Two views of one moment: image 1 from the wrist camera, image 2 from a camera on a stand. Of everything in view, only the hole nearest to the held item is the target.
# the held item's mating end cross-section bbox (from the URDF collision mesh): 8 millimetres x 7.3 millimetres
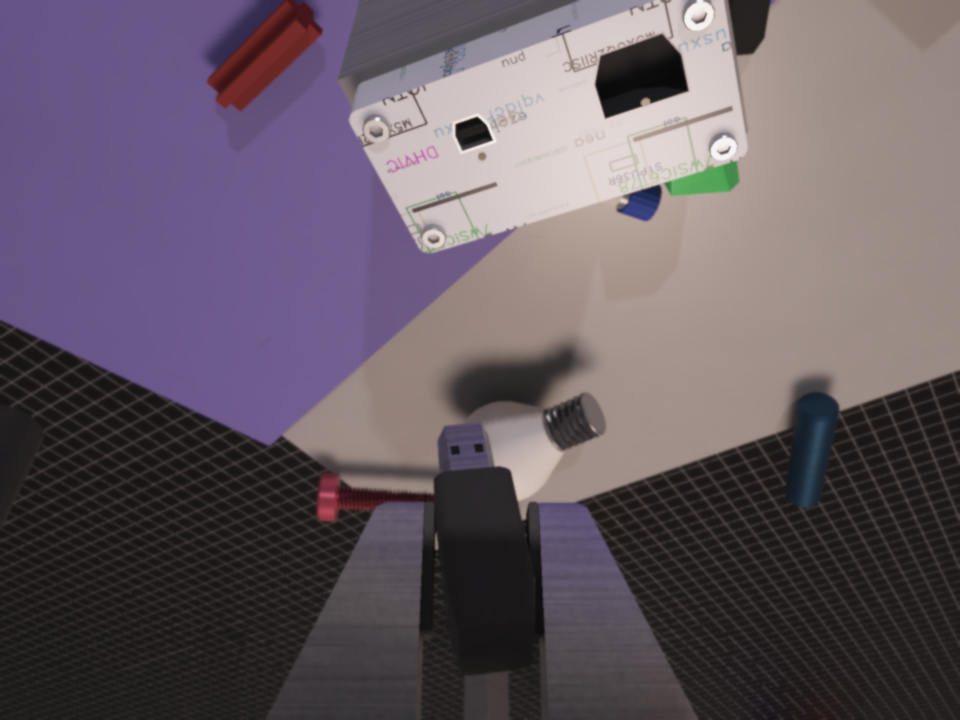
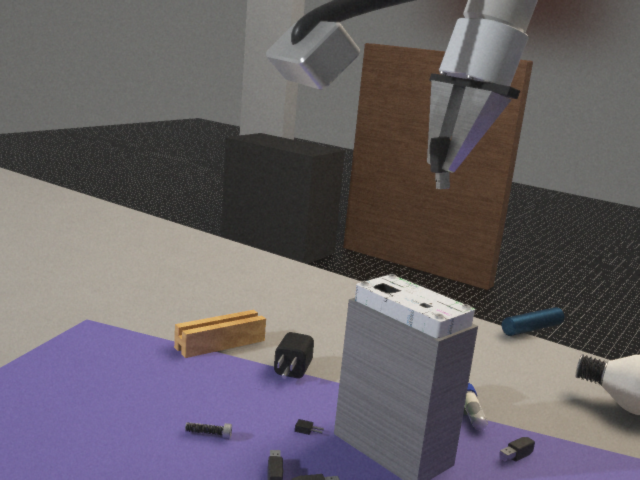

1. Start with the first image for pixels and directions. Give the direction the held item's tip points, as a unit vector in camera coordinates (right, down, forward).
[-0.13, -0.62, 0.78]
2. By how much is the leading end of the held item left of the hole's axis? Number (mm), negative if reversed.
0.0
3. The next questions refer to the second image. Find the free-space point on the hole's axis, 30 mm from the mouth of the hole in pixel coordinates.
(430, 268)
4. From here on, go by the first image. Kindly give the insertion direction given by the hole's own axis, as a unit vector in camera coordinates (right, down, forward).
[0.01, -0.72, 0.69]
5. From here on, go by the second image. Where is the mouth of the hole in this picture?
(425, 305)
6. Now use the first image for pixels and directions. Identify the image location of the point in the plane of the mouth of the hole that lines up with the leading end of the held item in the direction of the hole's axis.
(472, 133)
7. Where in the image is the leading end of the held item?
(463, 440)
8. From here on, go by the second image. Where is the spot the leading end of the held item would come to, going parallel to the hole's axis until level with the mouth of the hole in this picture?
(425, 305)
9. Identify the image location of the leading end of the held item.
(442, 188)
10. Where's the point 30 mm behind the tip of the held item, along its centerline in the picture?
(440, 146)
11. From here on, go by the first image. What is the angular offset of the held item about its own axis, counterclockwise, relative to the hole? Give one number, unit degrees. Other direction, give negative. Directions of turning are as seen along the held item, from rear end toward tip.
-21.6
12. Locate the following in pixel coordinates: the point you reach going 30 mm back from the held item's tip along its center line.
(489, 605)
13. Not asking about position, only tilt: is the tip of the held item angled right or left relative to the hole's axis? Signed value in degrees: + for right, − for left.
-7.7
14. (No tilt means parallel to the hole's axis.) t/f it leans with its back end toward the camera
true
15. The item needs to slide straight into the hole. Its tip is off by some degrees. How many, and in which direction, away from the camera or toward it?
8.1 degrees, away from the camera.
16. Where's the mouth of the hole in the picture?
(472, 133)
